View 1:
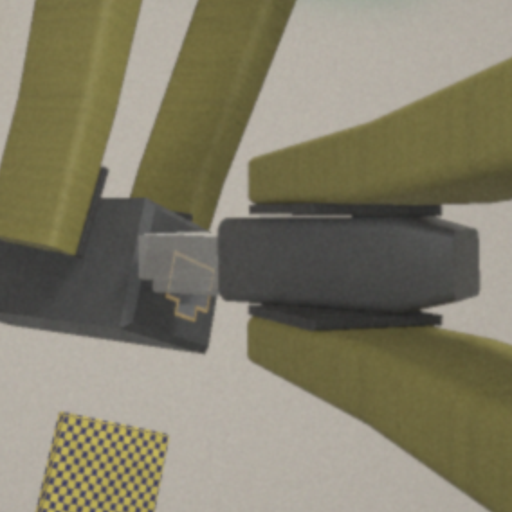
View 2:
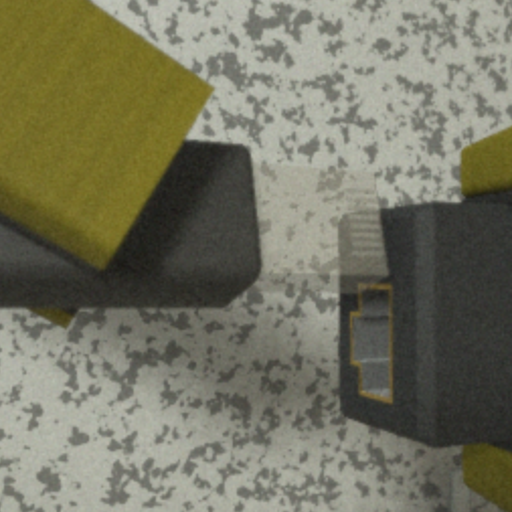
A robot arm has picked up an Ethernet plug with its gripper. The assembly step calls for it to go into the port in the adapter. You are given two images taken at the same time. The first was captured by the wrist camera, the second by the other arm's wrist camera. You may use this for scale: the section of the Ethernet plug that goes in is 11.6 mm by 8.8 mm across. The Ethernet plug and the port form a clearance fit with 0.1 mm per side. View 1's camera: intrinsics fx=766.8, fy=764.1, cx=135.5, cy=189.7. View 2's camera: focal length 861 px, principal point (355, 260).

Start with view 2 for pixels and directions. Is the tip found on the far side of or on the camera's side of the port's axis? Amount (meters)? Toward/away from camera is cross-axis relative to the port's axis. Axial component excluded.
0.002 m to the camera's side
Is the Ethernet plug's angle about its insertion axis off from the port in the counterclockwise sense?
Yes.
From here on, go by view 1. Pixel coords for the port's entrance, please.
(191, 282)
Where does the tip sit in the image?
(161, 254)
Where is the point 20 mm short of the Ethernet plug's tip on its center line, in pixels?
(273, 258)
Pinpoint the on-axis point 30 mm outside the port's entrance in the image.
(362, 296)
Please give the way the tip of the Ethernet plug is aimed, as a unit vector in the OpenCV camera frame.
[-0.77, 0.03, 0.63]
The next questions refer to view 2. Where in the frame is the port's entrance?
(375, 341)
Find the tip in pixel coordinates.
(368, 233)
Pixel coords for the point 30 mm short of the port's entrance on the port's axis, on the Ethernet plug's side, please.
(99, 355)
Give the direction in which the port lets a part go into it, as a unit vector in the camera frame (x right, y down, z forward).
[0.89, 0.00, 0.45]
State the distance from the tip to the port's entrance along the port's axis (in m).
0.002
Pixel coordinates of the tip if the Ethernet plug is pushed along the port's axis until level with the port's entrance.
(382, 233)
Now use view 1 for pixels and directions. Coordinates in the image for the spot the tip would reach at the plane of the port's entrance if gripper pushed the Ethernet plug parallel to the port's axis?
(152, 254)
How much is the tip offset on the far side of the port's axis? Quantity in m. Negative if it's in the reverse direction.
-0.011
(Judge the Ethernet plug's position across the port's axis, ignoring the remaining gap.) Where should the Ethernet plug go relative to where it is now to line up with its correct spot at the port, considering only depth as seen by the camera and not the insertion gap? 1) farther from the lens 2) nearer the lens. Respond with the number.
1
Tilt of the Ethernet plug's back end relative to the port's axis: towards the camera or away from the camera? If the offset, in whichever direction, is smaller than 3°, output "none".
none
